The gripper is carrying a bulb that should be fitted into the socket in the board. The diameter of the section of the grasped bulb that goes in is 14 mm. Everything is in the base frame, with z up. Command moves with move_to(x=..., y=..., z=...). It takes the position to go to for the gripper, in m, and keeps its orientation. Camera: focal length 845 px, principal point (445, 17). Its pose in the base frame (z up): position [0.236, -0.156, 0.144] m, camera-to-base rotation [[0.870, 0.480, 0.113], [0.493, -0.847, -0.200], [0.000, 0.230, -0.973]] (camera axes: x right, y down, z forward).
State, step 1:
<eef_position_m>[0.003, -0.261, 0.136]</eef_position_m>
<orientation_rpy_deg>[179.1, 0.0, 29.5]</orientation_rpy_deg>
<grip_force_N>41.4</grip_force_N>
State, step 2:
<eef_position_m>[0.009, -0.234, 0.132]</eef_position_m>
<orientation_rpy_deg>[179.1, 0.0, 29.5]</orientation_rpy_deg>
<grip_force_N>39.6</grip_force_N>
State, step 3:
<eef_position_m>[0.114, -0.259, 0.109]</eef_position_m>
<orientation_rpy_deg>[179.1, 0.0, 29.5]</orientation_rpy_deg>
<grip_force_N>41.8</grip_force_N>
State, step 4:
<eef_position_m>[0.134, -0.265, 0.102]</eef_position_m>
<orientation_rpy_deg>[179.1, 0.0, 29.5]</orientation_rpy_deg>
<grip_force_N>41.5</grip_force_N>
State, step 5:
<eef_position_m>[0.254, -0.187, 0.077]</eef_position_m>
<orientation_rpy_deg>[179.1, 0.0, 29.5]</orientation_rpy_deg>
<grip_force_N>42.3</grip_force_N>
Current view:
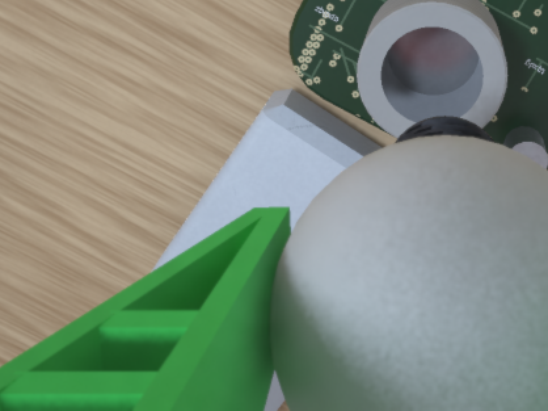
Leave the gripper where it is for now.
move_to(x=0.254, y=-0.187, z=0.077)
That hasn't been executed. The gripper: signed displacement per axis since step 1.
[0.251, 0.074, -0.059]
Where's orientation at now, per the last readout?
[179.1, 0.0, 29.5]
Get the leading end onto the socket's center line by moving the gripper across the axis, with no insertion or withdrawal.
move_to(x=0.251, y=-0.186, z=0.077)
